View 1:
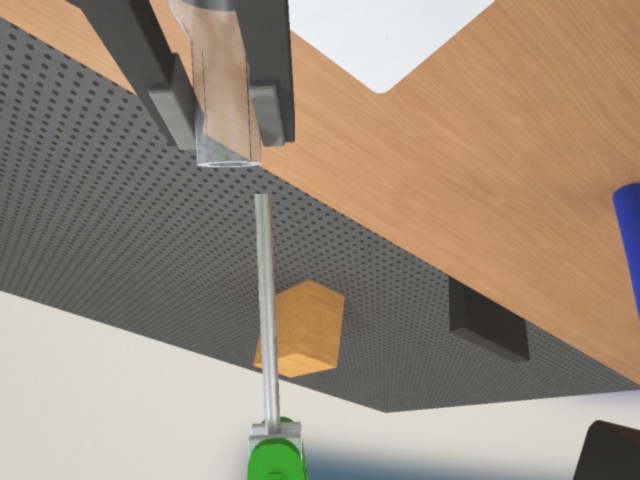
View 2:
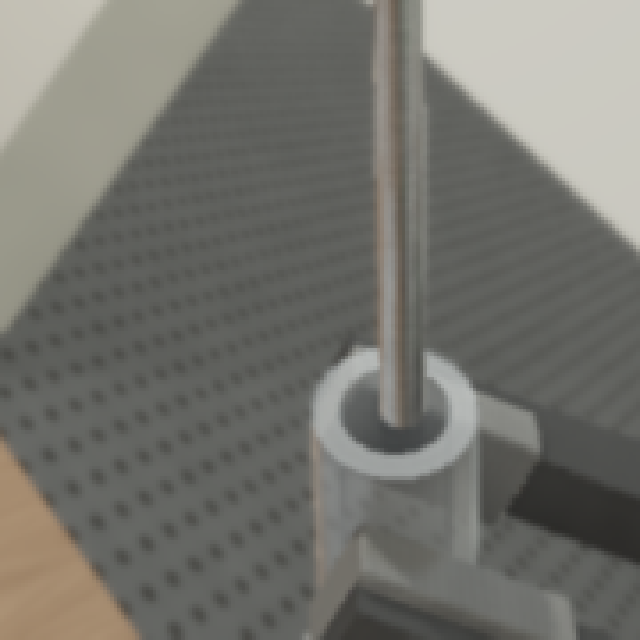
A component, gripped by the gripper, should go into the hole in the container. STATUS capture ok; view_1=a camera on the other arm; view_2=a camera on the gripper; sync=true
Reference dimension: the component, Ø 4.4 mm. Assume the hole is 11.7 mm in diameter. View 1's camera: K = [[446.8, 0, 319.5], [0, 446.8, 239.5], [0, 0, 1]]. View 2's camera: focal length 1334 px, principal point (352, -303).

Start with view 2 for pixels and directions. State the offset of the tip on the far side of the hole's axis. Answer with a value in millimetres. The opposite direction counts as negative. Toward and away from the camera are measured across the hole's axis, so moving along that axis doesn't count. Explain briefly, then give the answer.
View 2: tip at (403, 409), hole at (395, 409)
View 1: tip at (262, 193), hole at (230, 164)
Let g be the gap along the axis, d the offset away from view 2's camera, and s the offset to the right in view 2
s ≈ 0.8 mm
In view 2 it looks 0.0 mm out along the axis: 0.72 g + 0.7 d = 0.0
In view 1 it looks 8.3 mm across the axis (right is positive): -0.99 d - 0.16 s = 8.3
Solving: g = 8.3 mm, d = -8.5 mm
So: -8.5
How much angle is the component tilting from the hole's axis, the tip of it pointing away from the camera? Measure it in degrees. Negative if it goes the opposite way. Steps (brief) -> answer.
If it were straight, the component would be seen about 46° from end-on
It's seen about 46° from end-on
Its tail end leans 46 - 46 = 0°
So: 0
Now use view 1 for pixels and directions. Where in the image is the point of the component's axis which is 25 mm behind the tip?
(266, 283)
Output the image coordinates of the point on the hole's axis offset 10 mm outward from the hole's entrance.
(232, 201)
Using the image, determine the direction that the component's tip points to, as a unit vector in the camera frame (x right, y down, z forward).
[-0.03, -1.00, -0.09]
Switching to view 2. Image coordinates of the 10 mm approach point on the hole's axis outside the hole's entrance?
(393, 330)
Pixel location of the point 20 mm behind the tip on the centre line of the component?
(401, 234)
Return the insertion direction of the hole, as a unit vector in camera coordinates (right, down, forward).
[0.02, 0.96, 0.28]
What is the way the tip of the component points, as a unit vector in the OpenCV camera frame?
[0.02, 0.96, 0.28]
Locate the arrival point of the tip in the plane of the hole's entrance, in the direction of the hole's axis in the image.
(404, 477)
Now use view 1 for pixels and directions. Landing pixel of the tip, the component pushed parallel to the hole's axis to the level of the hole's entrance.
(261, 163)
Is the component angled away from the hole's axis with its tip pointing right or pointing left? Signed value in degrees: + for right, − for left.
0
